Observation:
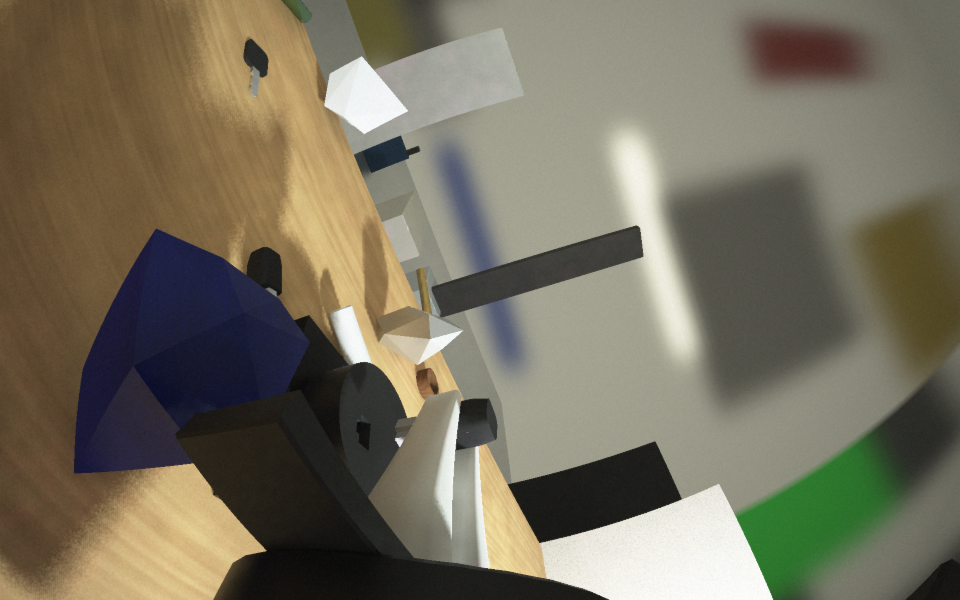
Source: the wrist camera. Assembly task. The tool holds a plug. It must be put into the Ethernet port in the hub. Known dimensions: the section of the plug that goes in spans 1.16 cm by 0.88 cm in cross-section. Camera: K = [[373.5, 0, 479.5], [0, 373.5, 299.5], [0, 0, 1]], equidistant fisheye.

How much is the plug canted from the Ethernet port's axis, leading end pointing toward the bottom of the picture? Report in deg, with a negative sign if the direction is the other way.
-2
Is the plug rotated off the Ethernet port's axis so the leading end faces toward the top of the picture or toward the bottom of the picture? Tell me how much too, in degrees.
Up, 2°
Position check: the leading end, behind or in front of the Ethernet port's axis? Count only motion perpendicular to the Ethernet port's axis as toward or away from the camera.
Behind
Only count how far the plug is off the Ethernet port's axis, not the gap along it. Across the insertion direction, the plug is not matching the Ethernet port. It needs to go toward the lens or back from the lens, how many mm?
Toward the lens, 3.1 mm.
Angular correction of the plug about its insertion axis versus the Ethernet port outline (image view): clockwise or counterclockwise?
counterclockwise
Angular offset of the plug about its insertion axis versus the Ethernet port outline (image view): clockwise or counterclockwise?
clockwise
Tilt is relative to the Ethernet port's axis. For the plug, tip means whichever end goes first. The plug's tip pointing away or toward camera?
away
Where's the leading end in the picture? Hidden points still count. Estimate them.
(401, 435)
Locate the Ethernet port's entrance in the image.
(364, 432)
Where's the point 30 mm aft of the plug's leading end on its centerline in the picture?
(480, 421)
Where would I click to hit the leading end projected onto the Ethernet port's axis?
(396, 426)
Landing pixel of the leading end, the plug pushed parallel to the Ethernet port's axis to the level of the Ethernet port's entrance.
(370, 441)
